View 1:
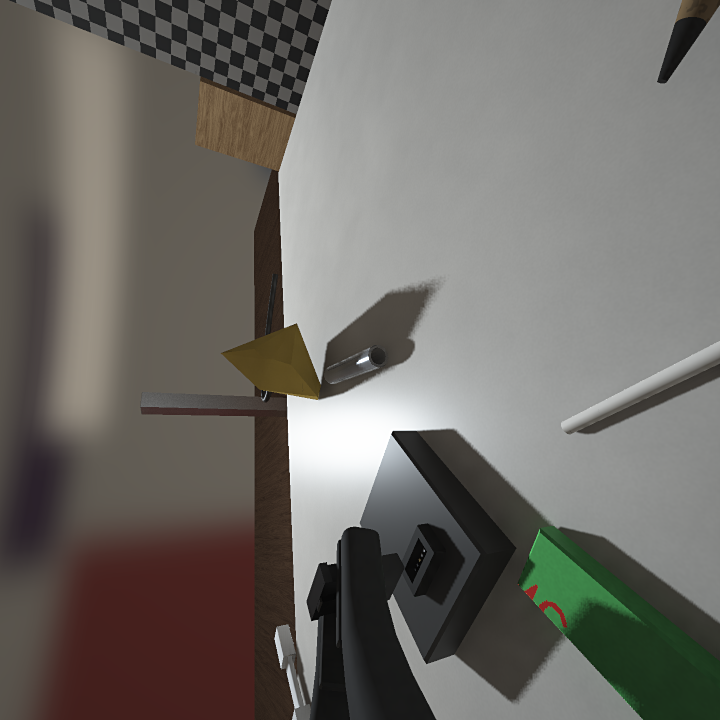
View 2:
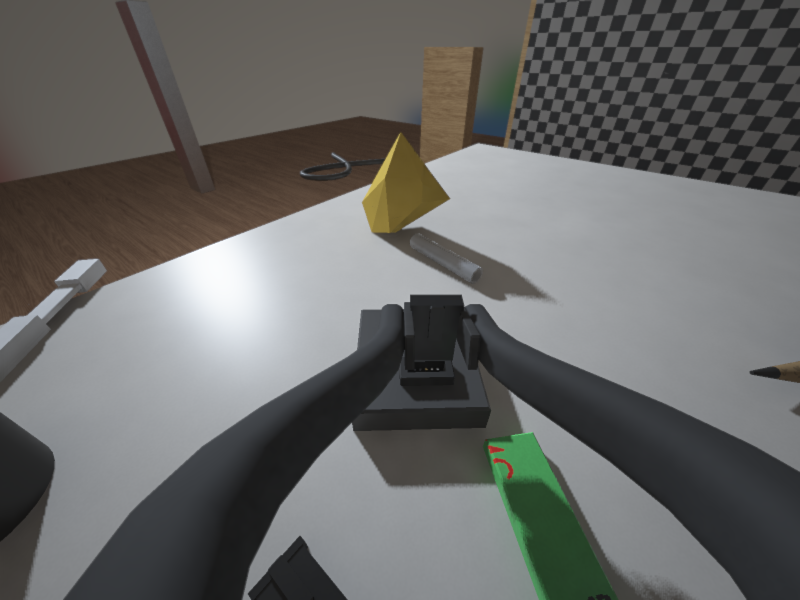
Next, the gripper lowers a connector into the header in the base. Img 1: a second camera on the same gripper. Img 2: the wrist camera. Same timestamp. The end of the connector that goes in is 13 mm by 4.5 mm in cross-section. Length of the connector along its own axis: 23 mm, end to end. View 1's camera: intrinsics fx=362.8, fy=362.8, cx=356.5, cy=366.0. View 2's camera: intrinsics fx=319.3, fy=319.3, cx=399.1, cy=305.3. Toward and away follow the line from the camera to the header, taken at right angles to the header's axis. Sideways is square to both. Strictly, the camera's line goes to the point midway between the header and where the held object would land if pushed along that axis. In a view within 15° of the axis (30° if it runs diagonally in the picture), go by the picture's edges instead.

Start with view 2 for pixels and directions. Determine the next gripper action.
Shift the connector 1 mm left and 3 mm away from the camera. Then guide it straight in.
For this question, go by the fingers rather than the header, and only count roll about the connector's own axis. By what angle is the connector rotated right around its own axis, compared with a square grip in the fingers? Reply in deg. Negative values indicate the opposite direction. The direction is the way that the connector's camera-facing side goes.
0
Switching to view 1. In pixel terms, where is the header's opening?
(415, 560)
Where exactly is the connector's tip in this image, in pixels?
(394, 576)
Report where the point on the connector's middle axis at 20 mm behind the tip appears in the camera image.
(325, 590)
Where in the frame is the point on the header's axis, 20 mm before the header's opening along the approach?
(353, 572)
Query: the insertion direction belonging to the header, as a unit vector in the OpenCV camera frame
[0.90, 0.08, 0.44]
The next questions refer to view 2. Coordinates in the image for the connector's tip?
(431, 355)
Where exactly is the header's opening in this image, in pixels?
(426, 366)
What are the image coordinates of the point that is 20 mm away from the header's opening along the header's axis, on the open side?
(430, 323)
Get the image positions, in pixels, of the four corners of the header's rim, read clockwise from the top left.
(407, 361), (444, 360), (446, 371), (407, 372)
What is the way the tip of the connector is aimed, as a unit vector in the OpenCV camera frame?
[0.00, 0.78, 0.63]
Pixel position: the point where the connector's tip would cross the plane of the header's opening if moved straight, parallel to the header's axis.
(429, 374)
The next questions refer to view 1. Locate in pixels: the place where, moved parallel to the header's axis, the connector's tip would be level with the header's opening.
(422, 570)
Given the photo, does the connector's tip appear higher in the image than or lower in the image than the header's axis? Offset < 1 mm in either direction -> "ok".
lower
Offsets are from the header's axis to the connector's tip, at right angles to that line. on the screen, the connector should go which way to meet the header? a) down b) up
b
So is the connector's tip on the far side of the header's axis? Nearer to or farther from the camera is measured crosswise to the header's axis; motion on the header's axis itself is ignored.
no
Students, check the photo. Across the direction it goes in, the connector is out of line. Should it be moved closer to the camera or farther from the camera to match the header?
Farther
